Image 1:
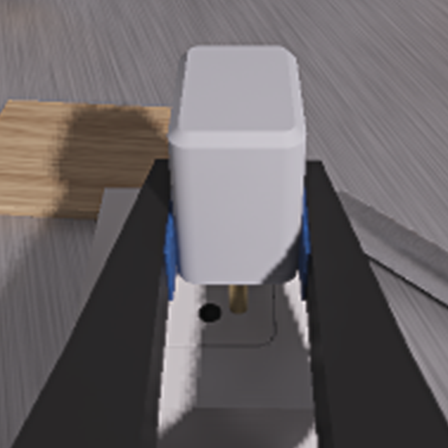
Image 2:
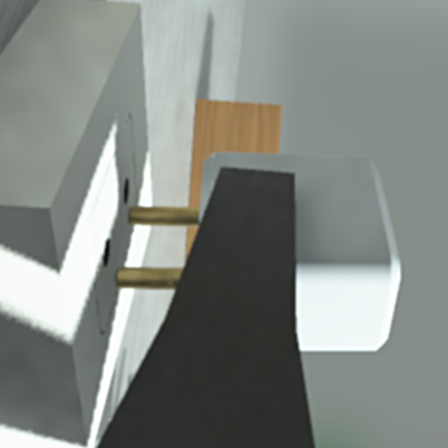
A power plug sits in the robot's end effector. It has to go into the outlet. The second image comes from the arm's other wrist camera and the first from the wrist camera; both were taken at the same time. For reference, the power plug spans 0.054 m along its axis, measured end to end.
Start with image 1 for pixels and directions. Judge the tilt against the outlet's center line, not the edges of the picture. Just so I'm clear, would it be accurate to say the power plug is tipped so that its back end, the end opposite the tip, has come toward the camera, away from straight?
No
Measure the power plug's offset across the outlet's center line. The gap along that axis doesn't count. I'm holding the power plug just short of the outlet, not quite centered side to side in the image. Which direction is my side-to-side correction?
Leftward.
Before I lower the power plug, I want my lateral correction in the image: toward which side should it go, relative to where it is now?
The left.
